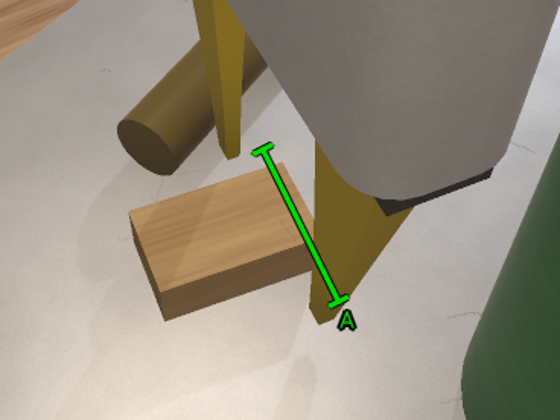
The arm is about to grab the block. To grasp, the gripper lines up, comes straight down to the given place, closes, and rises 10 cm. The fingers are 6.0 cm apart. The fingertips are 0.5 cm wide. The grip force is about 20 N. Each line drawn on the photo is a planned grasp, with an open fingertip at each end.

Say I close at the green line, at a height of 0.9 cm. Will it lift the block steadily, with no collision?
Yes.
